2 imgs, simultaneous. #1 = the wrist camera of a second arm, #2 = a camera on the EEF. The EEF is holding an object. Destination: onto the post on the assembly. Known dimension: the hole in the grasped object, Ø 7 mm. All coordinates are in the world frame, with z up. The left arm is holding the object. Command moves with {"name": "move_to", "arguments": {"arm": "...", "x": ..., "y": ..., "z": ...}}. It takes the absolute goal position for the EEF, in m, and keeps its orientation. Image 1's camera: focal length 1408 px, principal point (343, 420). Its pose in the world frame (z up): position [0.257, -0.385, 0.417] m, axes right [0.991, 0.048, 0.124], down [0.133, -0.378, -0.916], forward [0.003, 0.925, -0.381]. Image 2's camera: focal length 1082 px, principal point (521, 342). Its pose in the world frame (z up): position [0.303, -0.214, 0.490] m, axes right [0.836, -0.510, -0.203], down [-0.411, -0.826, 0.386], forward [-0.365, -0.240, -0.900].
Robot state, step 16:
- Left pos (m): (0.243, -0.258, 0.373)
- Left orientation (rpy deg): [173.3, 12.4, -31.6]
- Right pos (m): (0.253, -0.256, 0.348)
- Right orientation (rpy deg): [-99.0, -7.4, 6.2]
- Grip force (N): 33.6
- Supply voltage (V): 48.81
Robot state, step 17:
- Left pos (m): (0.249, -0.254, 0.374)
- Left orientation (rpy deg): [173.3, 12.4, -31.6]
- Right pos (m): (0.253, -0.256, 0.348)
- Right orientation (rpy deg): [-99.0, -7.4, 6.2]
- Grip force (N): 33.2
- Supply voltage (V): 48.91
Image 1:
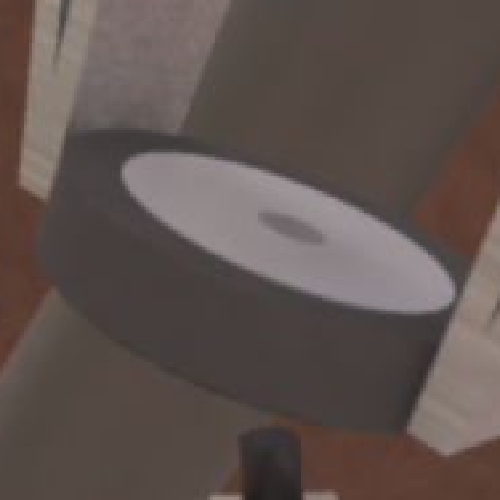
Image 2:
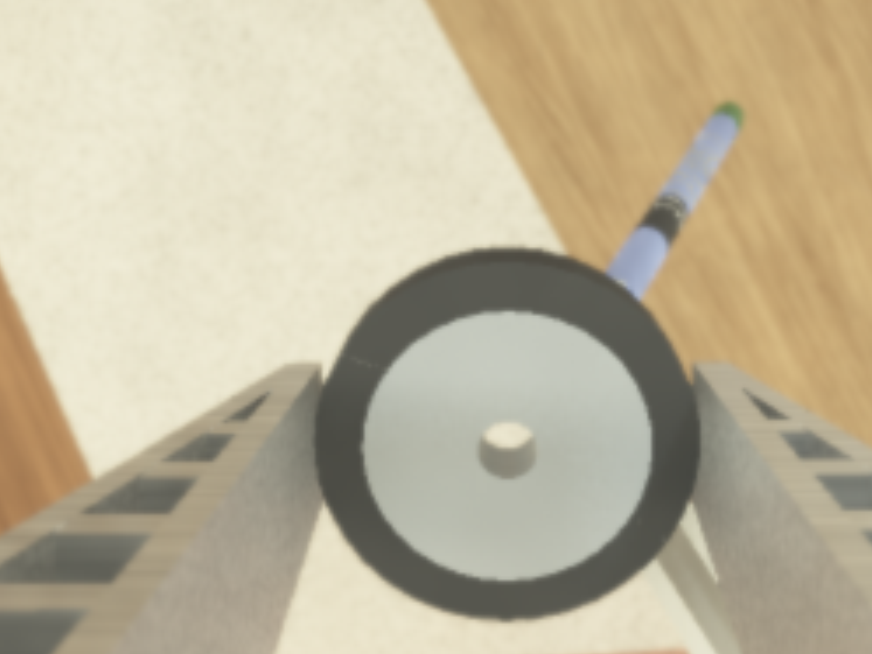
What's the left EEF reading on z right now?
0.374 m
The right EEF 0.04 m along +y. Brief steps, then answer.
Now at (0.253, -0.256, 0.348)
Move by (0.000, 0.040, 0.000)
x: 0.253 + 0.000 = 0.253
y: -0.256 + 0.040 = -0.216
z: 0.348 + 0.000 = 0.348
Answer: {"name": "move_to", "arguments": {"arm": "right", "x": 0.253, "y": -0.216, "z": 0.348}}
